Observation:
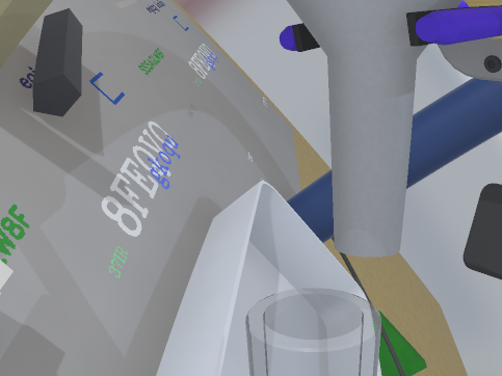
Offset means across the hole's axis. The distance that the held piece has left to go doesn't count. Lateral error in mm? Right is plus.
8.2 mm

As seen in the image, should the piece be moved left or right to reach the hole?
Left

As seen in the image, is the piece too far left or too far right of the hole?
Too far right

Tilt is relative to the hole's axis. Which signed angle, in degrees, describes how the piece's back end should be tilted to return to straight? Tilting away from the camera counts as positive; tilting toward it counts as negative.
-3°

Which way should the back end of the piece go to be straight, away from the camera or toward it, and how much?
Toward the camera, 3 degrees.

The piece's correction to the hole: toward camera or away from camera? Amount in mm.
Toward camera, 4.1 mm.
